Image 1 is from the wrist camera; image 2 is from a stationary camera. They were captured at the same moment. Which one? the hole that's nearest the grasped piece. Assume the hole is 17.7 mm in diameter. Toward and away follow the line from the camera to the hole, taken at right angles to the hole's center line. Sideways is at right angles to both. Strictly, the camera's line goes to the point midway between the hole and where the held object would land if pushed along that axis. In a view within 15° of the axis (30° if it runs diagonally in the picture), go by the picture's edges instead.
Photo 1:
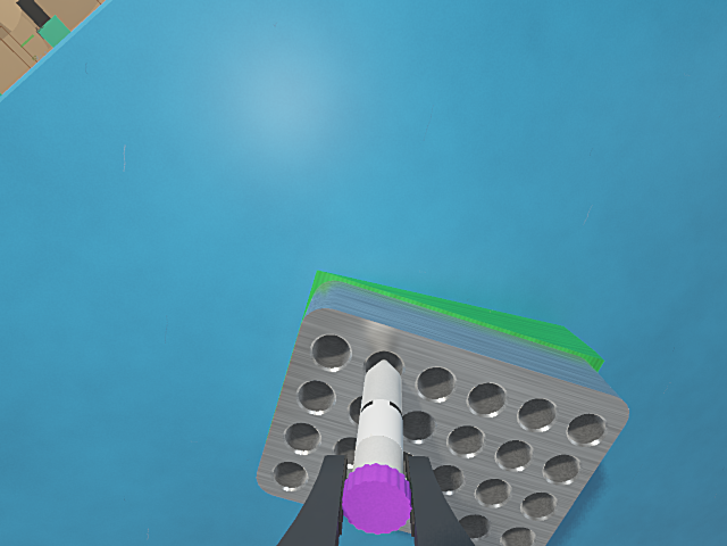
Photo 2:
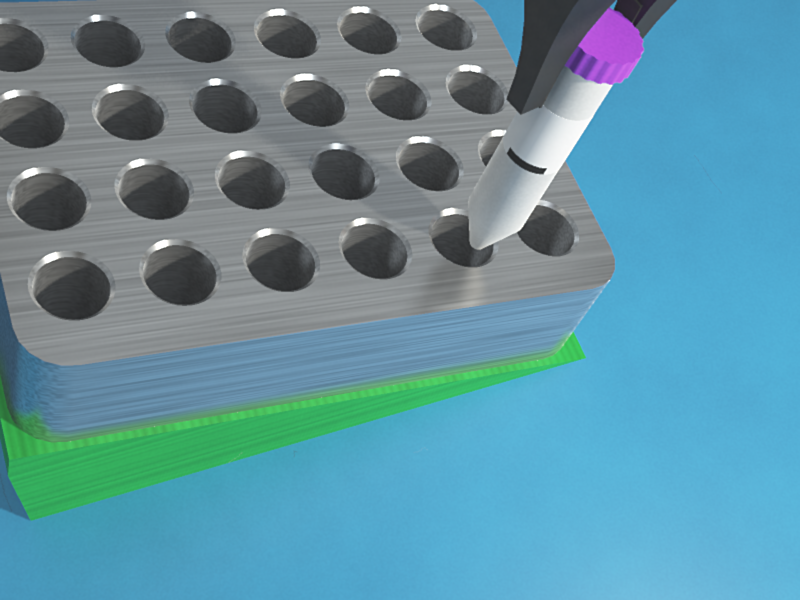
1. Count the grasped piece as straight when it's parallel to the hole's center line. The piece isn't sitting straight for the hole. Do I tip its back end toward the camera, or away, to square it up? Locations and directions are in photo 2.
Toward
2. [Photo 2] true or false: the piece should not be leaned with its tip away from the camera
false
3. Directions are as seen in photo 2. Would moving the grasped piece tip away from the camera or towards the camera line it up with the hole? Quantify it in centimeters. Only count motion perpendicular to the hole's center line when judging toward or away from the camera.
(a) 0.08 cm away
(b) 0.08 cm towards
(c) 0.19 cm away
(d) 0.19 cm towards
c
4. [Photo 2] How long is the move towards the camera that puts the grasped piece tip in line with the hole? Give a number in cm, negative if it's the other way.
-0.19
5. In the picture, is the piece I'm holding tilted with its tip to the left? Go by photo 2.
Yes
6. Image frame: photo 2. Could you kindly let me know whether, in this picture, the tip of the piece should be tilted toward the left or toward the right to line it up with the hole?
The tip should be tilted toward the right.
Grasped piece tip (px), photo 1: [384, 363]
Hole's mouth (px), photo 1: [384, 368]
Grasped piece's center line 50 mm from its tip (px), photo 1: [379, 441]
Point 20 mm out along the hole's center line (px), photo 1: [384, 395]
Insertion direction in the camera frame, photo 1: [0.04, -0.32, 0.95]
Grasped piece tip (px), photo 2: [476, 243]
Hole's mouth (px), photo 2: [463, 237]
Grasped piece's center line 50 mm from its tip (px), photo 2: [554, 114]
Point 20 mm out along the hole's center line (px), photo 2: [488, 190]
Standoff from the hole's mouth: 0.24 cm
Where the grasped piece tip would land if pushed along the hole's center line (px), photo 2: [473, 249]
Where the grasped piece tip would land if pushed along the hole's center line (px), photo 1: [383, 360]
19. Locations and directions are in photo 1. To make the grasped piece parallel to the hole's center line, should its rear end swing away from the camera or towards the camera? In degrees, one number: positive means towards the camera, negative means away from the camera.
-0.7
